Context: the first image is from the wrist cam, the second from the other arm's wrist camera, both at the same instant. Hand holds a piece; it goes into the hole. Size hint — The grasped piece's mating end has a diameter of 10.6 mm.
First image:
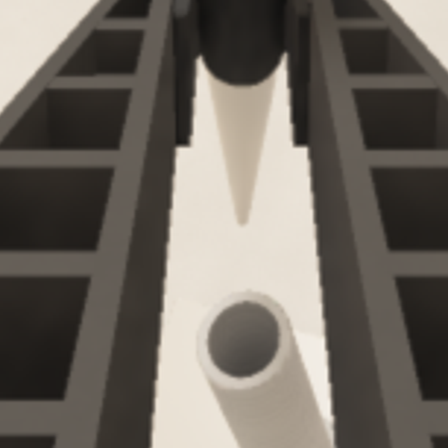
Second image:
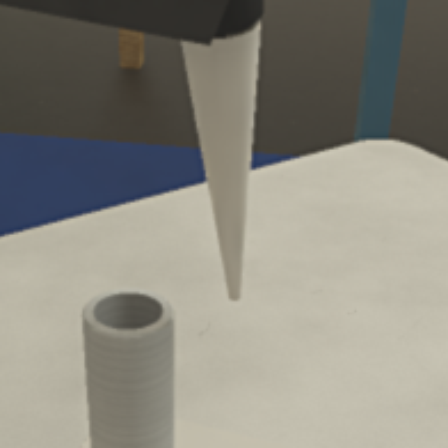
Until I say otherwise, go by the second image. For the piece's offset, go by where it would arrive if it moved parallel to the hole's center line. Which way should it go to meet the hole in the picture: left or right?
Left
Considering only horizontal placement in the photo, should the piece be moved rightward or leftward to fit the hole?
It should be moved leftward.
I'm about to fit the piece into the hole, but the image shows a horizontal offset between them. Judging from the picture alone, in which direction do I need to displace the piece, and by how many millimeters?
Left, 17.6 mm.
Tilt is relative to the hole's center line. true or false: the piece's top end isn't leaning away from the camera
true
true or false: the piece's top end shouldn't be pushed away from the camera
false
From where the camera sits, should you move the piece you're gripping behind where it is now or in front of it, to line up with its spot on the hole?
Behind
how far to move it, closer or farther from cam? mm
farther, 1.1 mm
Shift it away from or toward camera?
Away
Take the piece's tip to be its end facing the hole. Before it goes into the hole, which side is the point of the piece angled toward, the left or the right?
It's angled toward the right.
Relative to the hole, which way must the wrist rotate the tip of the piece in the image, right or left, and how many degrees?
Left, 5 degrees
